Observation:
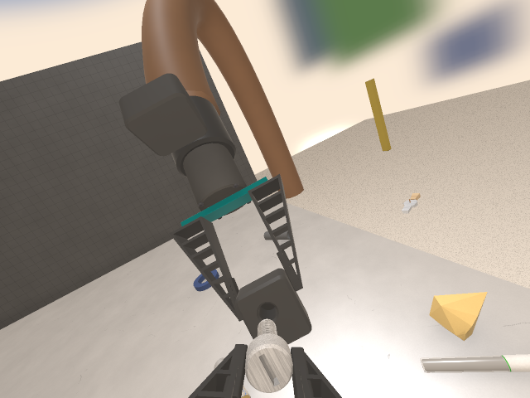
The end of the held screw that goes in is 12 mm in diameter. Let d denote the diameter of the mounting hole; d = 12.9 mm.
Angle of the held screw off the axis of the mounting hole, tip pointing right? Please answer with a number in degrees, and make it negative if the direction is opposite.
-3

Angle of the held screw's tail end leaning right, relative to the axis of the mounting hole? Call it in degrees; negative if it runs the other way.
3

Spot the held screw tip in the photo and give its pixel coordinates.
(266, 328)

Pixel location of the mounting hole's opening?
(267, 313)

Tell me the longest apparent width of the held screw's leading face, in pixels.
19 px

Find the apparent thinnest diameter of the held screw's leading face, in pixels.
18 px

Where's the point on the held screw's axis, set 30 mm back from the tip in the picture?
(268, 361)

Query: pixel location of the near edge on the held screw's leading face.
(267, 318)

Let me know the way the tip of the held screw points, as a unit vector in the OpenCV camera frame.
[-0.02, 0.02, 1.00]

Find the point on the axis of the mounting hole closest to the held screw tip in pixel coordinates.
(267, 327)

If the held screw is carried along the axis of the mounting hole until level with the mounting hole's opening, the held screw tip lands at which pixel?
(267, 313)
